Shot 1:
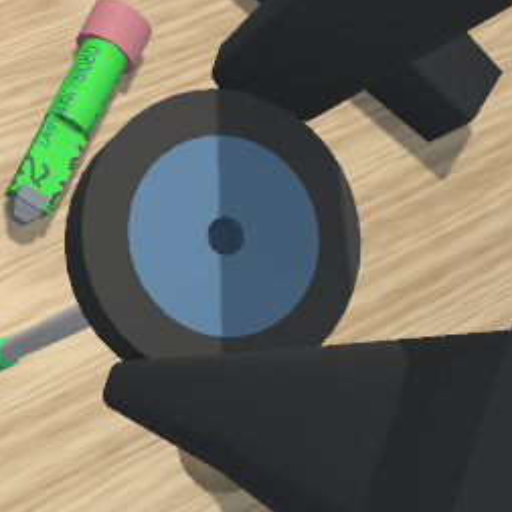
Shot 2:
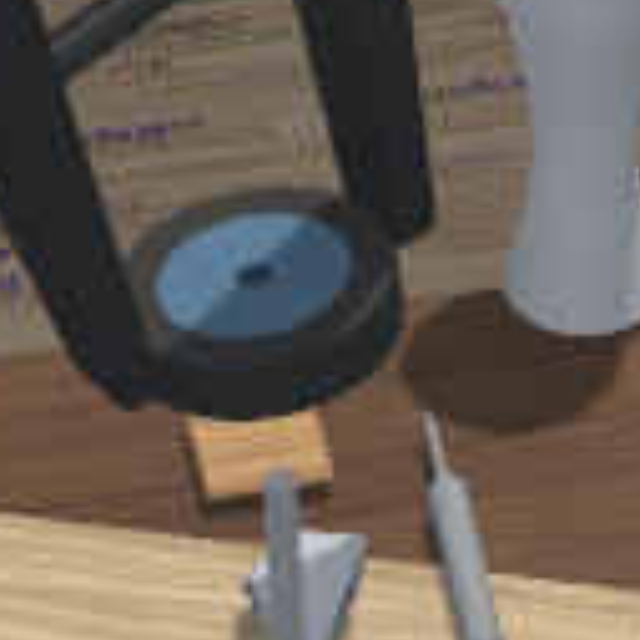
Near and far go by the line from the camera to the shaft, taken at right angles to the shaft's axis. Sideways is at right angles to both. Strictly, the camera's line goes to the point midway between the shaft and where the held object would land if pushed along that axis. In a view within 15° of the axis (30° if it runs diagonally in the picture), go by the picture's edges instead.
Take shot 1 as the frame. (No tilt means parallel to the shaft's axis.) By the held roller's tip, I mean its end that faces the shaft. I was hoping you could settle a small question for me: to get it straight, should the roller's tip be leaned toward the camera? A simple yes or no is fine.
Yes

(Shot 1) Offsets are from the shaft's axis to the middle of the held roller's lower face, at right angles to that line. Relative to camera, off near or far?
Near

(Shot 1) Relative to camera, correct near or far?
Far

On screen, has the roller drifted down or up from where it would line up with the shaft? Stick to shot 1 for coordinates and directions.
Up
